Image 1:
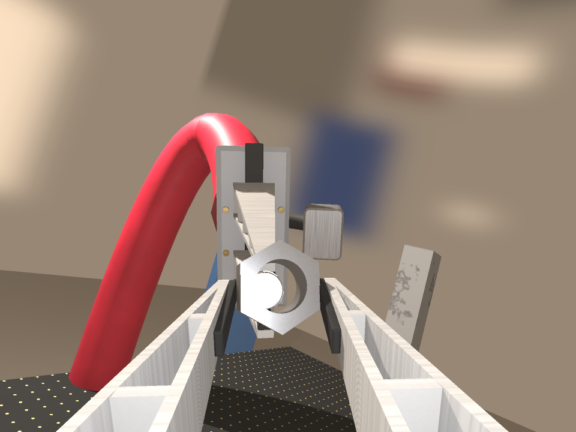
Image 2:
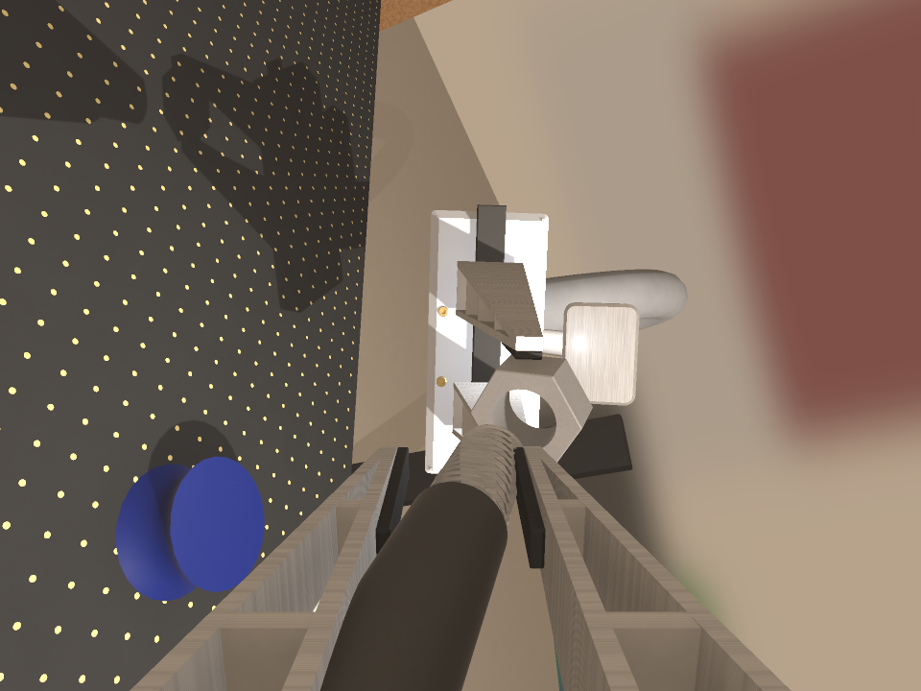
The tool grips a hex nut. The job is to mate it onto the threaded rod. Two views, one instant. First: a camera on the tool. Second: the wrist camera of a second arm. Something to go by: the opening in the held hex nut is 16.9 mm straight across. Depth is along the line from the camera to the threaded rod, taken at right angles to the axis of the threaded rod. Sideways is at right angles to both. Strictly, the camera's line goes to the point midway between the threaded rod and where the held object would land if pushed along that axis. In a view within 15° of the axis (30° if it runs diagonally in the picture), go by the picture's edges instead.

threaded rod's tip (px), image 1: (264, 290)
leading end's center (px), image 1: (273, 287)
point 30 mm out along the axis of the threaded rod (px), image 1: (271, 304)
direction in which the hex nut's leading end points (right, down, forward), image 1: [-0.23, 0.22, 0.95]
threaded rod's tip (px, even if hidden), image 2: (491, 456)
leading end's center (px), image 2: (523, 420)
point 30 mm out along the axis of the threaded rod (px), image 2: (512, 412)
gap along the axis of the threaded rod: 20.4 mm
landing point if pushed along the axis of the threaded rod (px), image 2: (510, 451)
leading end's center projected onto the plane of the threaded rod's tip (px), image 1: (268, 280)
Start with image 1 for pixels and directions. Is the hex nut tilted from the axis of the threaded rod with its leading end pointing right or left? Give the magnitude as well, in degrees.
6 degrees left
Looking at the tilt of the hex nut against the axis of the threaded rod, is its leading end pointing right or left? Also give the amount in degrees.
6 degrees left
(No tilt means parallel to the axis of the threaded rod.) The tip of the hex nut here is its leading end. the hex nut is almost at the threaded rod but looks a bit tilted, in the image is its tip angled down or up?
its tip is angled down.
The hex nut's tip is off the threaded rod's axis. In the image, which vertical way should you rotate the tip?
Up
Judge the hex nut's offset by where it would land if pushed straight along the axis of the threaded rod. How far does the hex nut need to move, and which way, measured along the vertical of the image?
4.2 mm toward the bottom
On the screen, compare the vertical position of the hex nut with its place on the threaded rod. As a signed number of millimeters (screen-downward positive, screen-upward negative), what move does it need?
+4.2 mm
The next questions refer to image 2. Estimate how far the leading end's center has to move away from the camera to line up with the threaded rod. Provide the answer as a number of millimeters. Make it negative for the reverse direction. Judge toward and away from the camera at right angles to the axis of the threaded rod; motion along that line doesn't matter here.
3.0
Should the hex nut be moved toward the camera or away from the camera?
away from the camera
